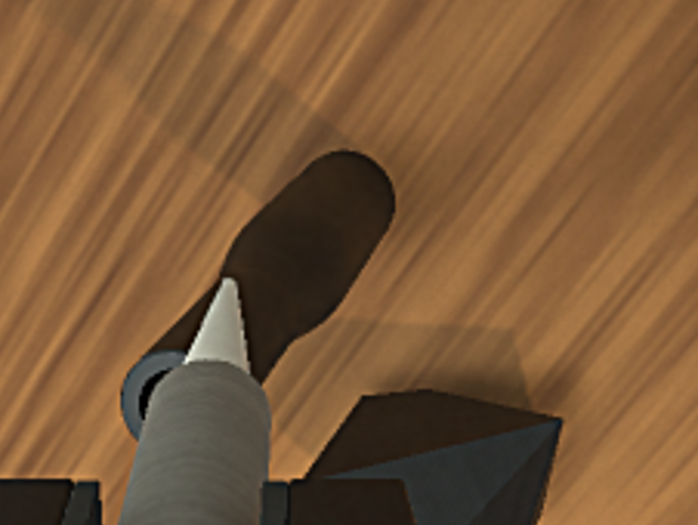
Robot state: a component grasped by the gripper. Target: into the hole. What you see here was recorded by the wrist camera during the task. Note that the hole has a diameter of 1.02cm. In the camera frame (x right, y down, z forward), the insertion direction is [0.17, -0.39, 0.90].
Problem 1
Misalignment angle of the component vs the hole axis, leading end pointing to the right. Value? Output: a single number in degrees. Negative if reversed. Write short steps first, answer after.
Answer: Leading end at (229, 285)
50 mm back along its center line: (208, 425)
If it were straight, that would be at (119, 402)
The difference has a component of 86.1 px to the right
At about 9.87 px/mm, that's 86.1 / 9.87 = 8.7 mm
Its rear end leans asin(8.7 / 50) = 10° that way, so its leading end points to the left
So: -10
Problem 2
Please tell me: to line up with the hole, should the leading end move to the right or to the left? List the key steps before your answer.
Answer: Leading end at (229, 285), hole at (176, 406)
Gap along the axis ≈ 0.3 mm
Pushed straight in, it lands at (229, 285)
Its miss has a component of 57.0 px to the right
Scale that way ≈ 7.53 px/mm
Offset = 57.0 / 7.53 = 7.6 mm
So: Left
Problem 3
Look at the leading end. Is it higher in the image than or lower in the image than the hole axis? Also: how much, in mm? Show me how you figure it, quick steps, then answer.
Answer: Leading end at (229, 285), hole at (176, 406)
Gap along the axis ≈ 0.3 mm
Pushed straight in, it lands at (229, 285)
Its miss has a component of 124.3 px toward the top of the picture
Scale that way ≈ 7.51 px/mm
Offset = 124.3 / 7.51 = 16.6 mm
So: 16.6 mm higher
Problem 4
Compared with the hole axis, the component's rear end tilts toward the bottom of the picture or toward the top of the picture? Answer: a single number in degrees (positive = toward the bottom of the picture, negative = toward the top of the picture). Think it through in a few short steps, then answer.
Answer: Leading end at (229, 285)
50 mm back along its center line: (208, 425)
If it were straight, that would be at (119, 402)
The difference has a component of 21.3 px toward the bottom of the picture
At about 9.71 px/mm, that's 21.3 / 9.71 = 2.2 mm
Its rear end leans asin(2.2 / 50) = 3° that way, so its leading end points toward the top of the picture
So: 3
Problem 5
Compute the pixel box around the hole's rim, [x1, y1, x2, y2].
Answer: [138, 369, 213, 443]
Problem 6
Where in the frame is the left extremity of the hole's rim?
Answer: (138, 404)
